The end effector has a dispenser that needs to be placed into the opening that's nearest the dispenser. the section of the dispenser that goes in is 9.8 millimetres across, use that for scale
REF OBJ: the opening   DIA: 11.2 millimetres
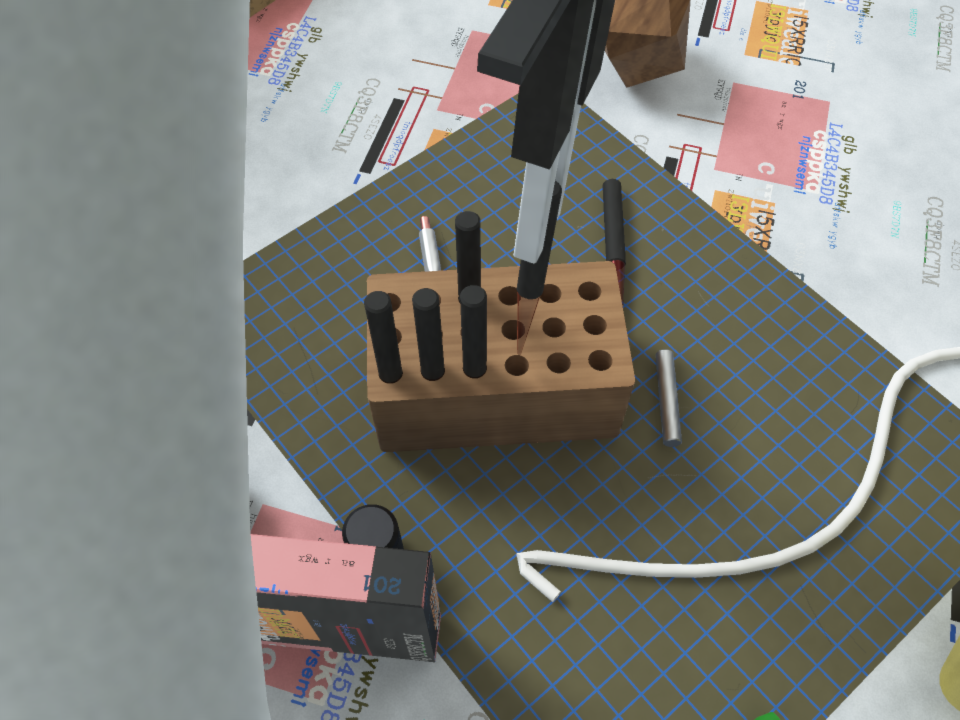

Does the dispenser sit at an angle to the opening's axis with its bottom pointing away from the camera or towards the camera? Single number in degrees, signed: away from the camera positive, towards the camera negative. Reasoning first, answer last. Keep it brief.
Bottom at (519, 353)
50 mm back along its center line: (530, 284)
If it were straight, that would be at (523, 289)
The difference has a component of 6.3 px away from the camera
At about 2.05 px/mm, that's 6.3 / 2.05 = 3.1 mm
Its back end leans asin(3.1 / 50) = 4° that way, so its bottom points towards the camera
So: -4
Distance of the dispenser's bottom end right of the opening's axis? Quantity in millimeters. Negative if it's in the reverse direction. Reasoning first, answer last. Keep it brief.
Bottom at (519, 353), opening at (516, 365)
Gap along the axis ≈ 10.0 mm
Pushed straight in, it lands at (518, 364)
Its miss has a component of 1.4 px right
Scale that way ≈ 2.18 px/mm
Offset = 1.4 / 2.18 = 0.6 mm
So: 0.6
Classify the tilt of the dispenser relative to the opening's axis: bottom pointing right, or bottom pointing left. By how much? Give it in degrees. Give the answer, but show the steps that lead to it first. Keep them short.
Bottom at (519, 353)
50 mm back along its center line: (530, 284)
If it were straight, that would be at (523, 289)
The difference has a component of 7.3 px right
At about 2.49 px/mm, that's 7.3 / 2.49 = 2.9 mm
Its back end leans asin(2.9 / 50) = 3° that way, so its bottom points left
So: Left, 3°
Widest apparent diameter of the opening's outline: 24 px
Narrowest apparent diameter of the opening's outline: 21 px
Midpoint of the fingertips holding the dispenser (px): (537, 235)
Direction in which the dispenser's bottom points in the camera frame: [-0.06, 0.55, 0.83]
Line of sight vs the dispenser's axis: 34°
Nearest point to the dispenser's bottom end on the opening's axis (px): (517, 354)
